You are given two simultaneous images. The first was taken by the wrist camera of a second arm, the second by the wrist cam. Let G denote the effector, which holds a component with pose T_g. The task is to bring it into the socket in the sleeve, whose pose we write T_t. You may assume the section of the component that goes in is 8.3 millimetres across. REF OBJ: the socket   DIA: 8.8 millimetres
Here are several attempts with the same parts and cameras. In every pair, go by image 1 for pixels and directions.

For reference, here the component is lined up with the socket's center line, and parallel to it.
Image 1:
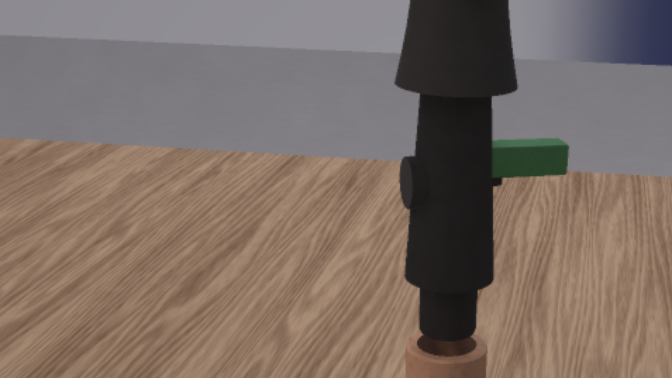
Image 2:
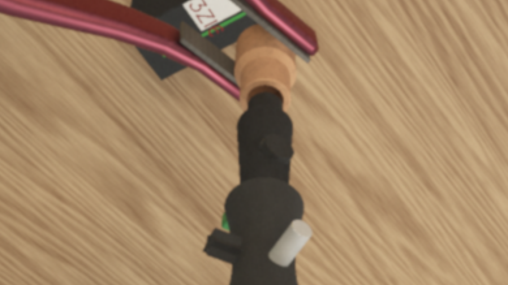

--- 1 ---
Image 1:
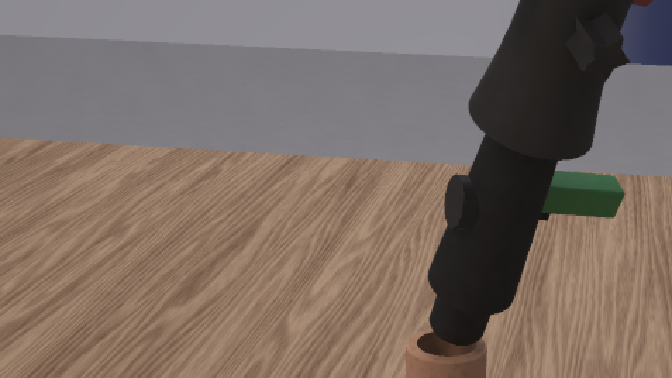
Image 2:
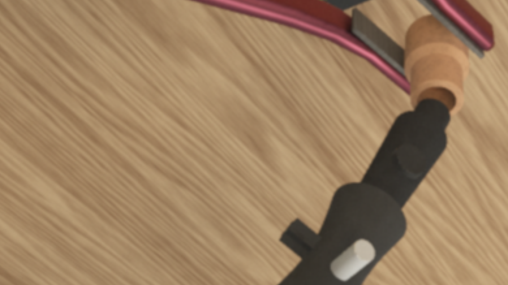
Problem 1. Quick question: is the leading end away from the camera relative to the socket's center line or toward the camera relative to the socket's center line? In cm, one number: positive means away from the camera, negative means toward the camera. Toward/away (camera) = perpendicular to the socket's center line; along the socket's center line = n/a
0.06
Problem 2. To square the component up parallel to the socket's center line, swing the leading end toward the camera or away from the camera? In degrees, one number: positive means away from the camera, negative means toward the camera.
-18
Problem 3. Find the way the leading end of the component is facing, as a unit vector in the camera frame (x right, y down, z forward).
[-0.27, 0.74, 0.62]

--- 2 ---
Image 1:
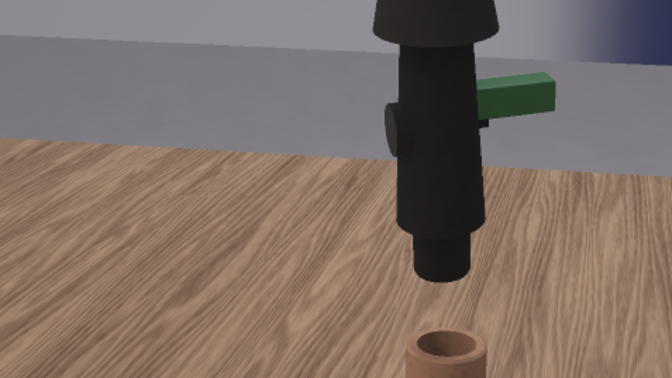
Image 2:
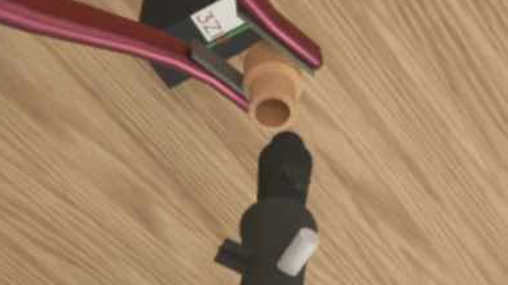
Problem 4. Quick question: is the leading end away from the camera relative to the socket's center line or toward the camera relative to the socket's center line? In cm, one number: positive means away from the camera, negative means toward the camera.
0.40
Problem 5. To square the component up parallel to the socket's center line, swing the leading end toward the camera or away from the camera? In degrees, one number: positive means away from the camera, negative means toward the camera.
-9
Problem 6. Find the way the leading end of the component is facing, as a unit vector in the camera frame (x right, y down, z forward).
[0.01, 0.86, 0.51]

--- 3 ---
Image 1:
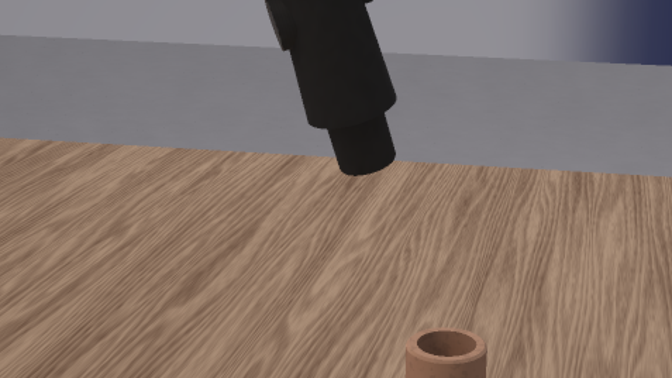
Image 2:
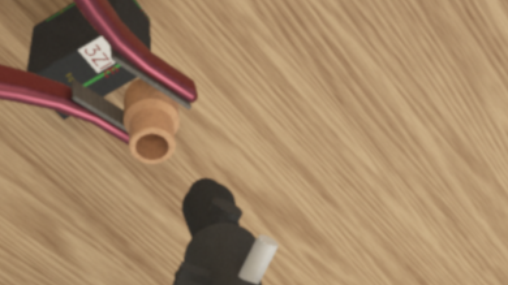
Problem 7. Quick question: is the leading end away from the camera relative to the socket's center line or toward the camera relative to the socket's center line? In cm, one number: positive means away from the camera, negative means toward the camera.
0.65
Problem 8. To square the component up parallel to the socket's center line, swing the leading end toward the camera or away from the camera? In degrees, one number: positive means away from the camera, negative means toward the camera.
-9
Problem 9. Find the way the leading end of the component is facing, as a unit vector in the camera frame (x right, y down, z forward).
[0.21, 0.83, 0.52]

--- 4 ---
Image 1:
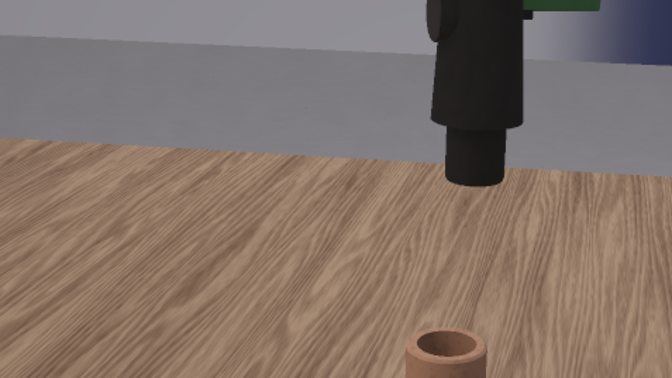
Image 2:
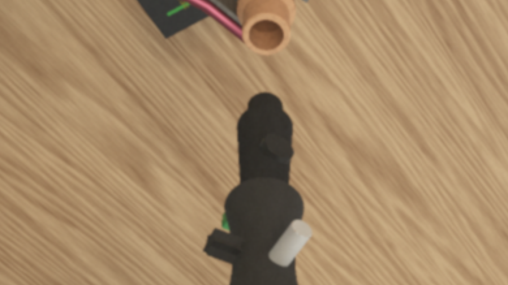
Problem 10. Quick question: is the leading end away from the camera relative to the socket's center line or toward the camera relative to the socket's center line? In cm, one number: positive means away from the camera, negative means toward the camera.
0.29
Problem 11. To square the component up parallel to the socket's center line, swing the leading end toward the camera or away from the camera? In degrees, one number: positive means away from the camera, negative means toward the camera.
0
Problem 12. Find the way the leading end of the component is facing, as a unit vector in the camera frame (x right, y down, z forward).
[-0.04, 0.92, 0.38]

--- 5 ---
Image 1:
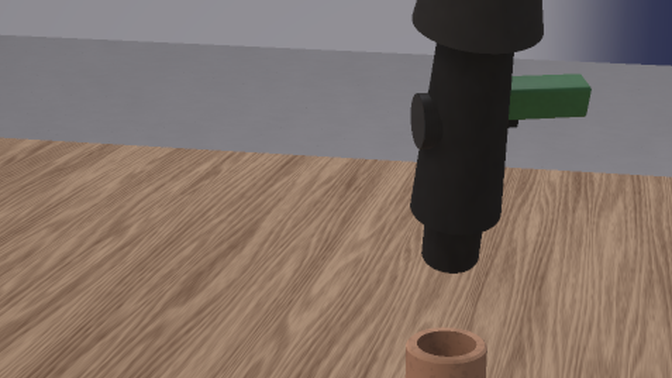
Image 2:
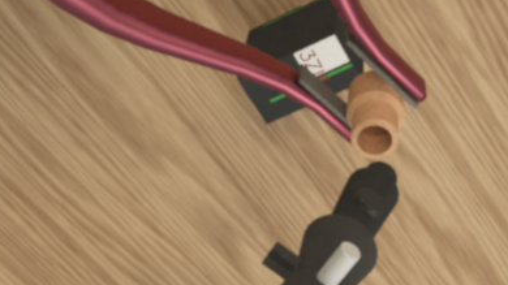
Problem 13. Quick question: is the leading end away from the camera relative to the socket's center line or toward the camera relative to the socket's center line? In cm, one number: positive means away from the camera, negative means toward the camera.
0.27
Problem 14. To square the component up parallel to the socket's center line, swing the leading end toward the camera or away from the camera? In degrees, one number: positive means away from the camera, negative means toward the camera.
-16
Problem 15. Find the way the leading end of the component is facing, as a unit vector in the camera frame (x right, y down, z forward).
[-0.11, 0.78, 0.61]
